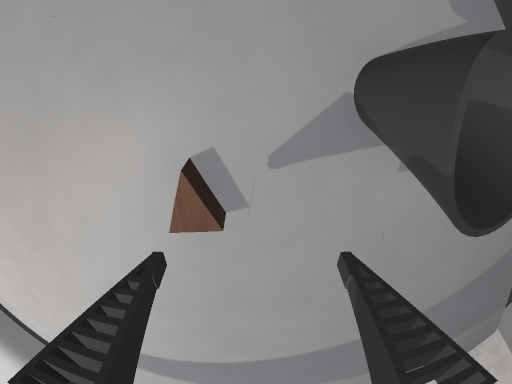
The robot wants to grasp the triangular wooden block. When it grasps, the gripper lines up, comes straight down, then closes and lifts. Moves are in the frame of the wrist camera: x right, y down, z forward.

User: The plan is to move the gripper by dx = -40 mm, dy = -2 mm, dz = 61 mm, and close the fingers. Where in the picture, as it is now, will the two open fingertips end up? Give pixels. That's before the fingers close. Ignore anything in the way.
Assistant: (145, 230) and (252, 233)

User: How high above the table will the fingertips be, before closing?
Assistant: 12 mm

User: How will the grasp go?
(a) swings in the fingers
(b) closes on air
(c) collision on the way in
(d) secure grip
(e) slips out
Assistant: b

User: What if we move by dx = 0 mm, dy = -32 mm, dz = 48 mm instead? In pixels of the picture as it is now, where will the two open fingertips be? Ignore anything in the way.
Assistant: (190, 189) and (314, 190)

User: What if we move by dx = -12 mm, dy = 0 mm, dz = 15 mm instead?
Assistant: (154, 249) and (306, 251)
